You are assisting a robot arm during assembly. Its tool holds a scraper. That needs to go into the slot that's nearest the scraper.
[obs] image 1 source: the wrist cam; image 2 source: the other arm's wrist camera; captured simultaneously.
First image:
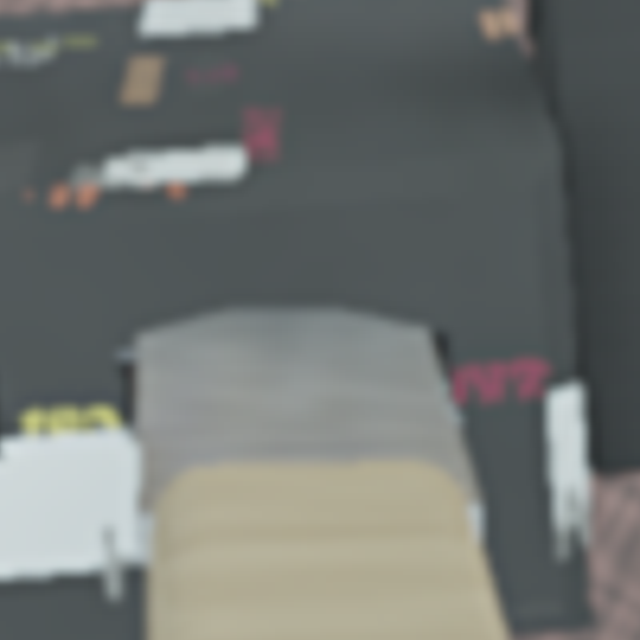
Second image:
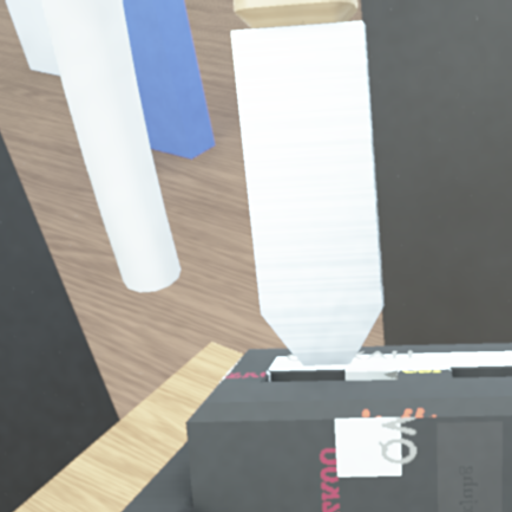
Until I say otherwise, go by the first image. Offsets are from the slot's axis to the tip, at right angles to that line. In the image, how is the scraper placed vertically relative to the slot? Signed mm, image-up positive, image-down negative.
+5.1 mm
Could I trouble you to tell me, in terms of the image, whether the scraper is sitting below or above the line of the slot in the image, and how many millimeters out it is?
Above, 5.1 mm
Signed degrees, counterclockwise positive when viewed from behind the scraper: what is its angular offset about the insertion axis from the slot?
-4
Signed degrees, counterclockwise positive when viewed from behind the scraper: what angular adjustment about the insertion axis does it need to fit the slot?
+4
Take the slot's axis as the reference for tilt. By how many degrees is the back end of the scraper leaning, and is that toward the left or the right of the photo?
2°, toward the right.
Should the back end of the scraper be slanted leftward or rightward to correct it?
It should be slanted leftward.
